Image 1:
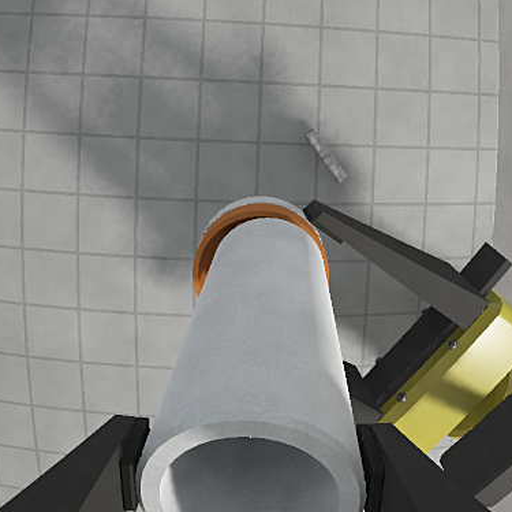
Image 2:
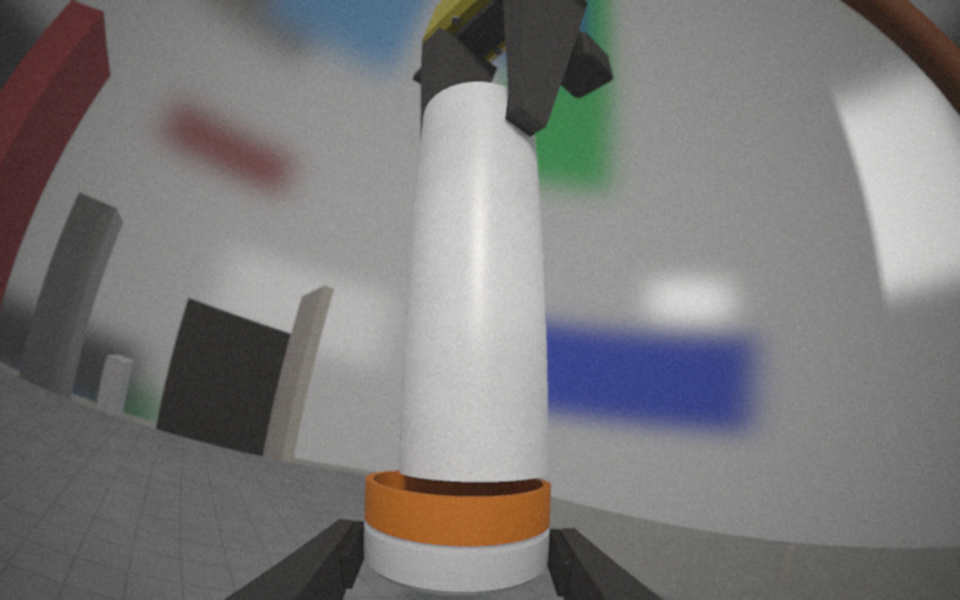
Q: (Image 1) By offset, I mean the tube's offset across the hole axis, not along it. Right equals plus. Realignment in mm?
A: -3 mm
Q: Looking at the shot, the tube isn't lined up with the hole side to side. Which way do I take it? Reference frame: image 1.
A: Left
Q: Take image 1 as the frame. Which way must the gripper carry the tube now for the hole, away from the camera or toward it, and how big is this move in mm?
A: Away from the camera, 3 mm.
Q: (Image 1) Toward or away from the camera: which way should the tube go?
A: Away from the camera
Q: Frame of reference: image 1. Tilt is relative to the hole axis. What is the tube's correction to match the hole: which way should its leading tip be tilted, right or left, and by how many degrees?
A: Left, 2.2 degrees
